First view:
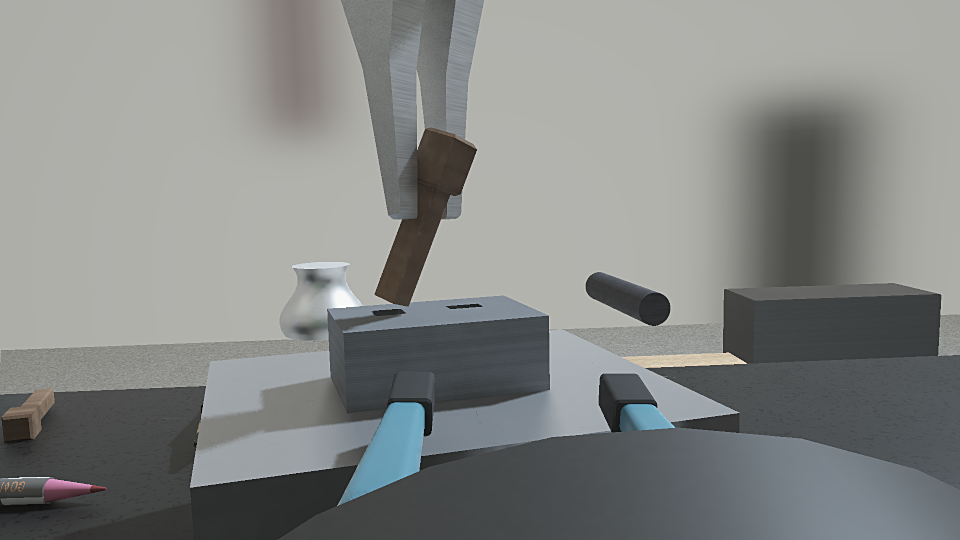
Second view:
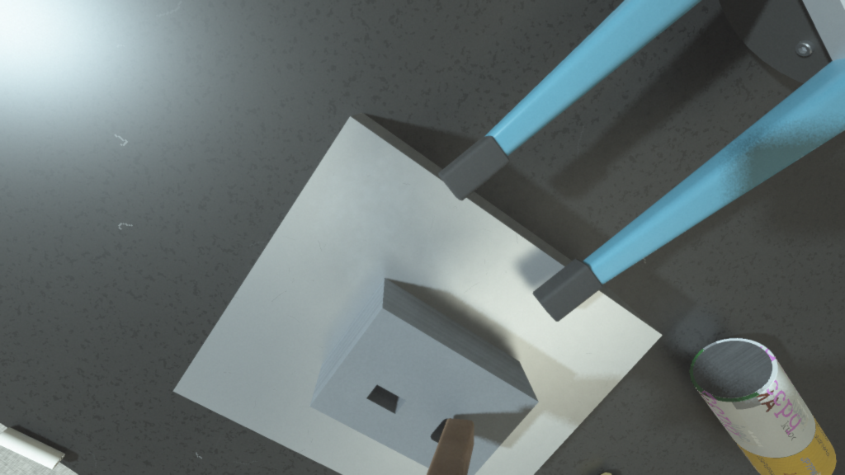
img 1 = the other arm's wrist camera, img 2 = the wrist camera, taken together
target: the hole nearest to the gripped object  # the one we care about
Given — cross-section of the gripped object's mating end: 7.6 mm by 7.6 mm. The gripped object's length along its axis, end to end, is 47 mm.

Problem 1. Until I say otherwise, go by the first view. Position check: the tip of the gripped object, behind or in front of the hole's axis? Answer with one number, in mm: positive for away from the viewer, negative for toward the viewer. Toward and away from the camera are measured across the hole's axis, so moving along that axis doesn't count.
-4.6
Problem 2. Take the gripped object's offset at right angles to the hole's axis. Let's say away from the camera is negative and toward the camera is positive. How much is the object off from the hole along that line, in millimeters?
+4.6 mm
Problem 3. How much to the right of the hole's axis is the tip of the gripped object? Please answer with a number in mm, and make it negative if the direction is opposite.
1.0
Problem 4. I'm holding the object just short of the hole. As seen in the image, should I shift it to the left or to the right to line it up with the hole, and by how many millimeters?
To the left, 1.0 mm
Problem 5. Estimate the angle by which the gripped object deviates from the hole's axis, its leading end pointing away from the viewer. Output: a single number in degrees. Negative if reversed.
-1.4
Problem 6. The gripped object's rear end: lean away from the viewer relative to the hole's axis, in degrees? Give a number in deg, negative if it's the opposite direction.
1.4
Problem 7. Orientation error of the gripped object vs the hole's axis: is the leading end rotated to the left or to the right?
Left
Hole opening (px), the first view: (388, 312)
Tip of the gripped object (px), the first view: (391, 300)
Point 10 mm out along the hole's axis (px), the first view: (387, 276)
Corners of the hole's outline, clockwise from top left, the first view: (370, 310), (400, 308), (407, 313), (375, 316)
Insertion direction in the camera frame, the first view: [0.02, 0.99, 0.13]
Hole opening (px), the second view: (449, 433)
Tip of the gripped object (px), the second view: (460, 432)
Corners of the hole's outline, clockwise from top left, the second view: (445, 416), (469, 430), (452, 450), (428, 437)
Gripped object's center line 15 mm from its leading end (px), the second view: (451, 462)
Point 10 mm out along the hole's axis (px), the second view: (453, 461)
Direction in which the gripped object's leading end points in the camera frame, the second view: [0.22, -0.02, 0.97]
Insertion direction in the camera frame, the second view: [-0.06, -0.28, 0.96]
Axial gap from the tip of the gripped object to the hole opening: 4.0 mm
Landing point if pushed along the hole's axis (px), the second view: (458, 422)
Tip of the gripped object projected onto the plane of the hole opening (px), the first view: (392, 315)
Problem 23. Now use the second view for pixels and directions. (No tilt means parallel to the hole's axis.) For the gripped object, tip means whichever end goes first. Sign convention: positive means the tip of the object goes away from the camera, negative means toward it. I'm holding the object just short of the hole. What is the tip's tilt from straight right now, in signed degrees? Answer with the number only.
17.8
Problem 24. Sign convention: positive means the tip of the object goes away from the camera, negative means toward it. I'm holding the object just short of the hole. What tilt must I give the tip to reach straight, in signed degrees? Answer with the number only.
-17.8
